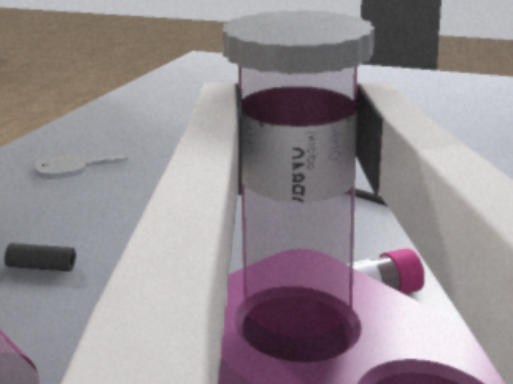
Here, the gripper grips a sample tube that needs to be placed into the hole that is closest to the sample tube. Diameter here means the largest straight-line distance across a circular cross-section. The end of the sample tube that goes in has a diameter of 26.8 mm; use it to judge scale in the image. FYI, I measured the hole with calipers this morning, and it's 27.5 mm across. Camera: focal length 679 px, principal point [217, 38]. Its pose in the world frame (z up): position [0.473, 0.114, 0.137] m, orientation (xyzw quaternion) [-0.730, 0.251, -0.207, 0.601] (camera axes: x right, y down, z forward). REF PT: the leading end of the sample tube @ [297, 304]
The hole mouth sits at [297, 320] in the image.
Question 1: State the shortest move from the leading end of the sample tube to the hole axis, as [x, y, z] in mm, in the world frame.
[0.1, 0.0, 0.0]

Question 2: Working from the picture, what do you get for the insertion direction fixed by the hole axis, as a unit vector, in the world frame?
[0.00, 0.00, -1.00]

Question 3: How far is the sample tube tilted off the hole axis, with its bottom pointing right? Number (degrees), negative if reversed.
1.3

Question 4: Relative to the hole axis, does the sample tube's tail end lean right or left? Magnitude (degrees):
1.3° left

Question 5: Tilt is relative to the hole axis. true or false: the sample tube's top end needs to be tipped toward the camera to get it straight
false

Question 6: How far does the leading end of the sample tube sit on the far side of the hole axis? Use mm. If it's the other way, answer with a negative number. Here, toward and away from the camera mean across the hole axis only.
0.0

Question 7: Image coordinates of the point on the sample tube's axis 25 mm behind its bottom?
[297, 213]

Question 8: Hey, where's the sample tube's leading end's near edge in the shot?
[296, 337]

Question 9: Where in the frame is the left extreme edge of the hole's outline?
[242, 316]

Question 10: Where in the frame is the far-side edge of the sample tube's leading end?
[298, 276]

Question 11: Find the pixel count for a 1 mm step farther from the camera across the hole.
2.4

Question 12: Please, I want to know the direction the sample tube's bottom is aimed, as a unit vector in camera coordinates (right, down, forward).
[0.03, 0.97, 0.25]

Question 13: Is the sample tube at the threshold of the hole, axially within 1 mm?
no

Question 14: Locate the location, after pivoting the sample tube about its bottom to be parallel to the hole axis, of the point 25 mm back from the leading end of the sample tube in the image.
[299, 210]

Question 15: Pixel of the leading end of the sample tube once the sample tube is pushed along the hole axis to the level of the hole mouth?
[297, 320]
